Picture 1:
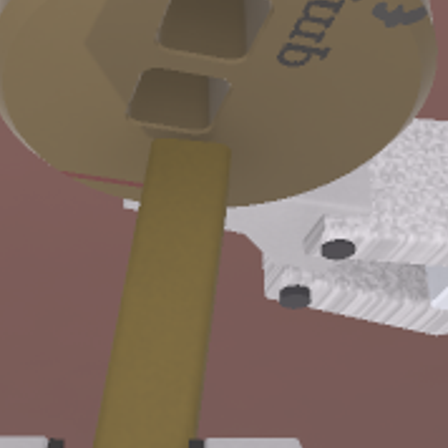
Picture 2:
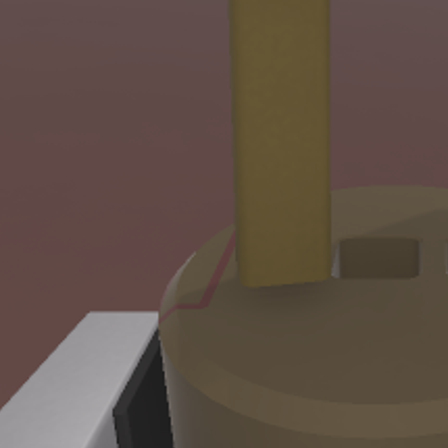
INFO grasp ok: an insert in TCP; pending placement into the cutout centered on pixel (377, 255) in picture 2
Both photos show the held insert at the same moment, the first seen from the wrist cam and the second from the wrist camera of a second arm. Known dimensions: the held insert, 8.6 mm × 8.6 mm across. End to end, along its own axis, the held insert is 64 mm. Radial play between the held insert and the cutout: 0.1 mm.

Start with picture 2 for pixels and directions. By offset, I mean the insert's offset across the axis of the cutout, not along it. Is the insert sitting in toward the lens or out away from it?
in
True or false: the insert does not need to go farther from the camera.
False
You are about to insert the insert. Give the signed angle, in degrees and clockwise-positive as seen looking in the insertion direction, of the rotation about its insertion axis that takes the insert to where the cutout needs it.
+16.7°
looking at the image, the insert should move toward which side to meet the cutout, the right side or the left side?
the right side
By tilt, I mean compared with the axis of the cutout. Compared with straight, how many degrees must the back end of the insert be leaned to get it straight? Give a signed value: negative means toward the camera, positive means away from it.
-8.3°
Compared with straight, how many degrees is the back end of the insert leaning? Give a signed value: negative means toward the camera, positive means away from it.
+8.3°
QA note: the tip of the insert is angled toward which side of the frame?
Left
